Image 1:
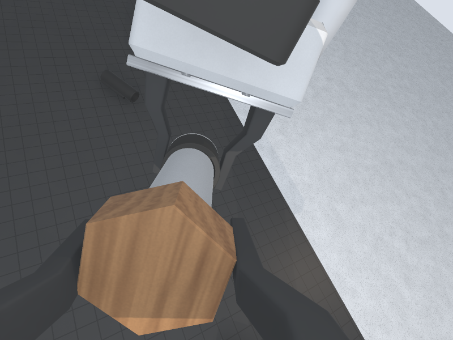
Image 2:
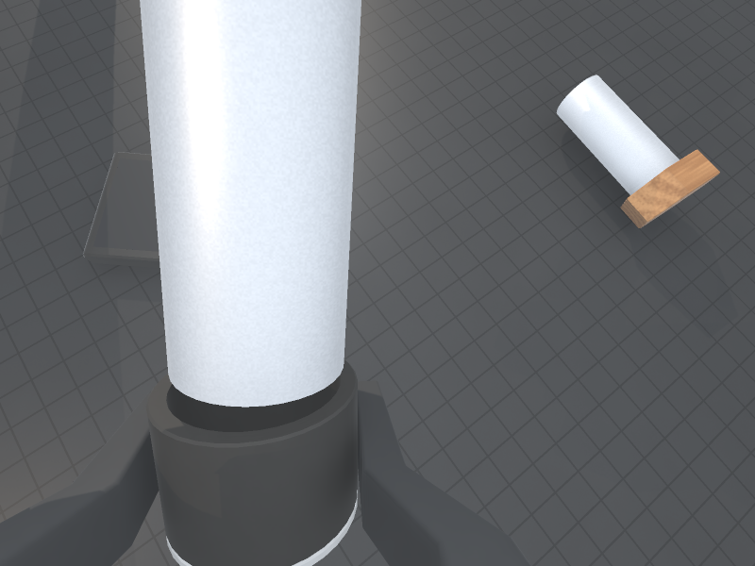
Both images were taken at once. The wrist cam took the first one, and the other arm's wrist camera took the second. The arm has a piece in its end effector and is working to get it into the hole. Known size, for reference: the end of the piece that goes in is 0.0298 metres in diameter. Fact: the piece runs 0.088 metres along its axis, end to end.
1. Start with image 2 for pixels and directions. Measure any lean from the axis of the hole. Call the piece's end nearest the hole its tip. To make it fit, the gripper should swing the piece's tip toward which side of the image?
Right
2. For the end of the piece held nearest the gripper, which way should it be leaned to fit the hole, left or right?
left
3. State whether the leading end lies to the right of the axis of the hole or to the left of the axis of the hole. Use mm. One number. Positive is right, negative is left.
0.7
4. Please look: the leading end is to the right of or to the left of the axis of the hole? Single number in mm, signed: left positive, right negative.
-0.7
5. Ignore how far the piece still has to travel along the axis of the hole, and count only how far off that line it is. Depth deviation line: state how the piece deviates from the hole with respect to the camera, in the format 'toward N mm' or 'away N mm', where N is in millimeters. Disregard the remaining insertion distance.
toward 2.0 mm
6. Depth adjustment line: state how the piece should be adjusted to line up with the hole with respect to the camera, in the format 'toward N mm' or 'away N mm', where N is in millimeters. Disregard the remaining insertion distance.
away 2.0 mm
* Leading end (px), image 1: (189, 171)
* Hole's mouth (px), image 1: (190, 171)
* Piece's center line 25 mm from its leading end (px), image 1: (183, 188)
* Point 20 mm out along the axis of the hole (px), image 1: (188, 185)
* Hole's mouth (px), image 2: (257, 381)
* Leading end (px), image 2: (260, 360)
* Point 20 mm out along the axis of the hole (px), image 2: (250, 277)
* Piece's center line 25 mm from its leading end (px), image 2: (259, 220)
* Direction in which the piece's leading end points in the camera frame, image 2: [-0.07, 0.96, 0.28]
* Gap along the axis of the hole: 5.1 mm
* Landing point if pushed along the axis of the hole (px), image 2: (262, 386)
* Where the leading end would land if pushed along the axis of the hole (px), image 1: (189, 168)
